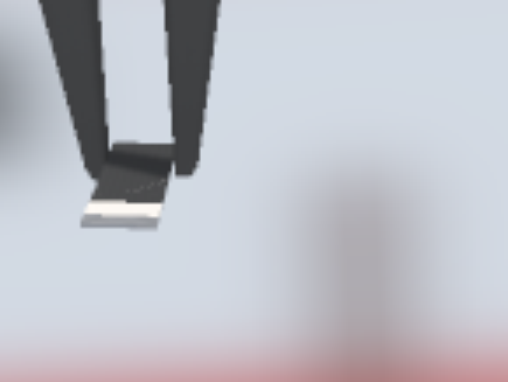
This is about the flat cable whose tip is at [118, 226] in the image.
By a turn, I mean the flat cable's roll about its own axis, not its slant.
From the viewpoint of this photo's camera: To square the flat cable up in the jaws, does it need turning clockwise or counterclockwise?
Counterclockwise
